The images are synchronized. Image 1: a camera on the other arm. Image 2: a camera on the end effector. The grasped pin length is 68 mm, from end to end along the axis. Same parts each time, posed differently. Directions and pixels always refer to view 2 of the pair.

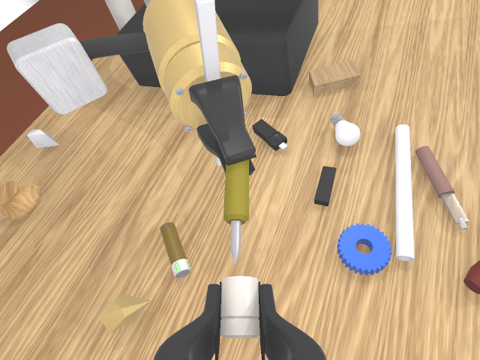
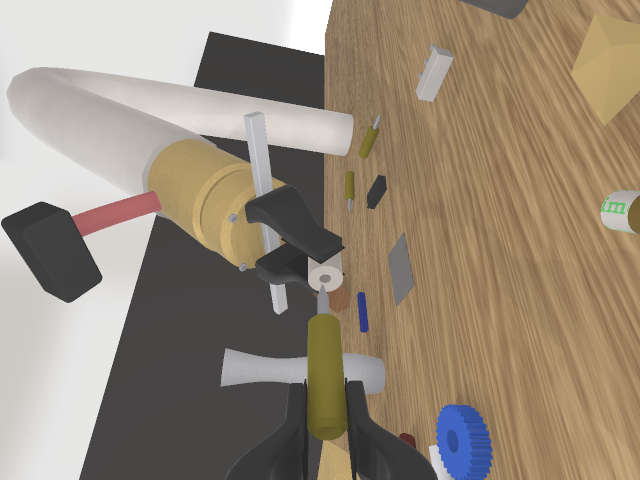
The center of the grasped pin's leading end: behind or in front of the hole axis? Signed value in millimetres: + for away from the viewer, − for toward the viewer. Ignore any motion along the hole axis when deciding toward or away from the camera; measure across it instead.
-2.4

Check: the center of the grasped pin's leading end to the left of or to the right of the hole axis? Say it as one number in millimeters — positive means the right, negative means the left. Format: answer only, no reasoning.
-1.6

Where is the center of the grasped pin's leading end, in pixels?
(322, 285)

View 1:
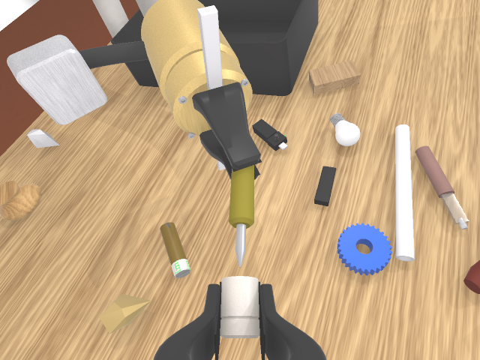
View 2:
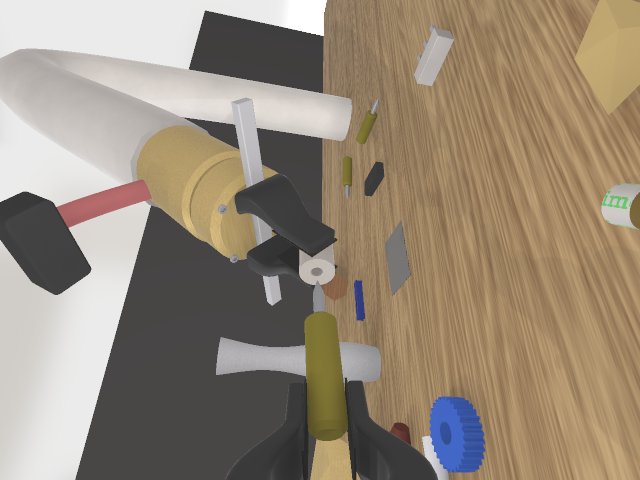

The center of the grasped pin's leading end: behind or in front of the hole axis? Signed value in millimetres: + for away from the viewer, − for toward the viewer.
0.0

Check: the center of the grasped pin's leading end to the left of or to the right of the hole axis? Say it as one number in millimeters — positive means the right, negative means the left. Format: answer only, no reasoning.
+0.1

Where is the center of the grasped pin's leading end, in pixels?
(317, 281)

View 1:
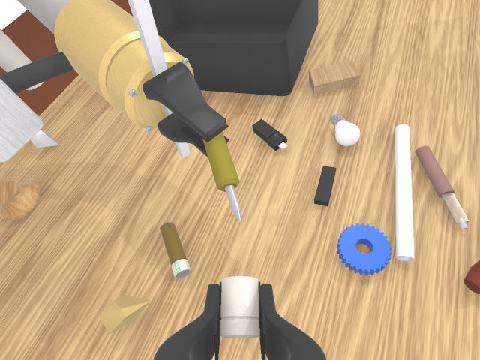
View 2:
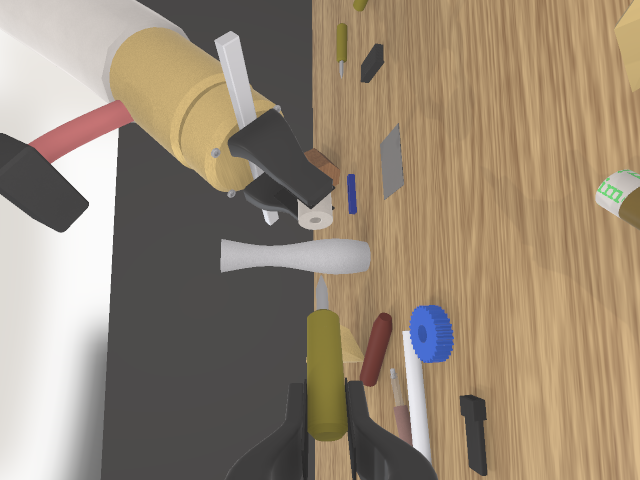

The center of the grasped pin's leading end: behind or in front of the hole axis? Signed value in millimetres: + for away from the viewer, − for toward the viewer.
+0.1

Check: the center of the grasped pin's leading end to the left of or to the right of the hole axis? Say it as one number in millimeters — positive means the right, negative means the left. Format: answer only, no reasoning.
+1.2

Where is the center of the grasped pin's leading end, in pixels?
(321, 275)

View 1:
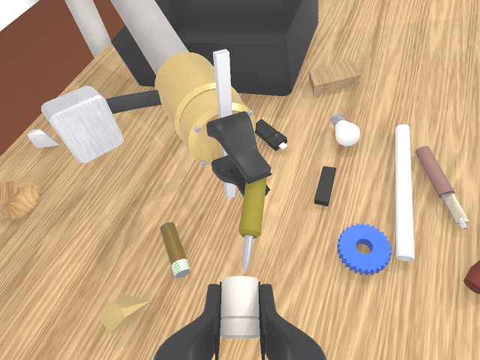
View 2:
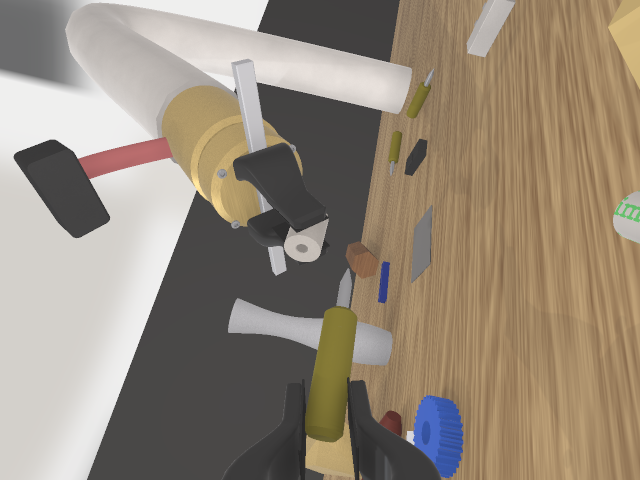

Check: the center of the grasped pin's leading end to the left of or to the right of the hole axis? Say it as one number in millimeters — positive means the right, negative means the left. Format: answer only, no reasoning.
+22.3

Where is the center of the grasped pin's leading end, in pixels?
(348, 268)
